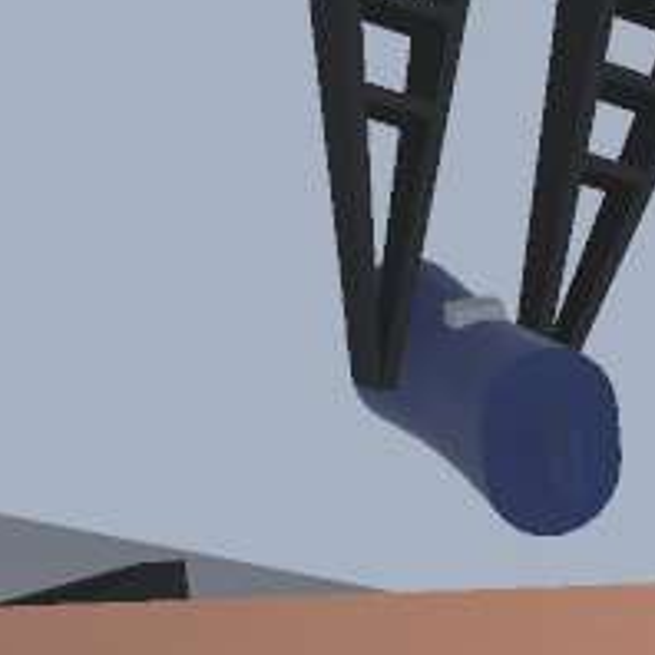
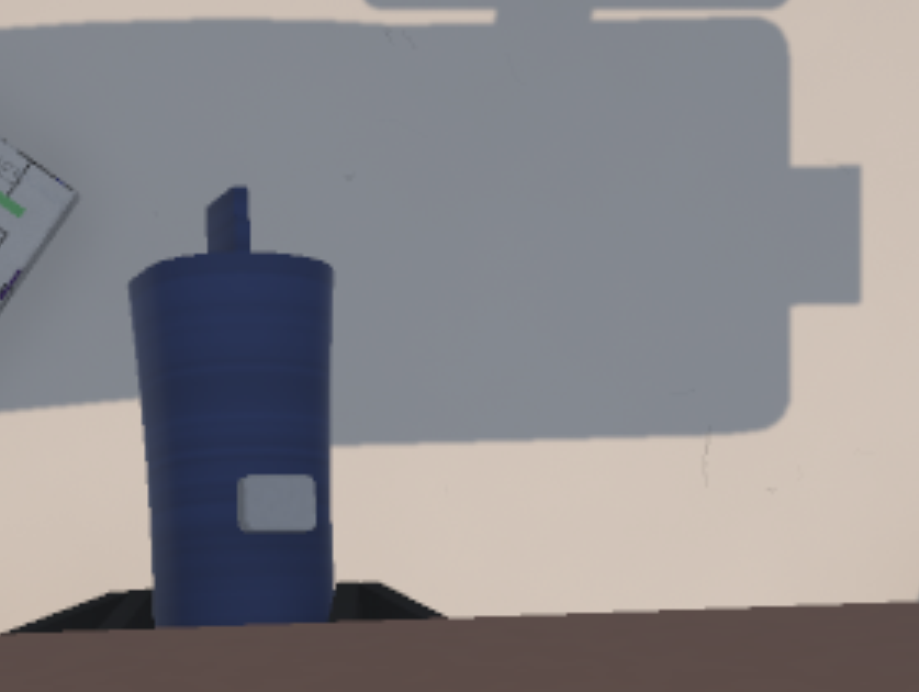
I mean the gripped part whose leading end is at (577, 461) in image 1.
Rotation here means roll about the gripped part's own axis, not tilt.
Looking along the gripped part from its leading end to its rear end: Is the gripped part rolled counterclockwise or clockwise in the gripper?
counterclockwise
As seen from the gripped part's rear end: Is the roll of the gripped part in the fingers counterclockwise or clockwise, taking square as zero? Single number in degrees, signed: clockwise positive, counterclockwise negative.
23
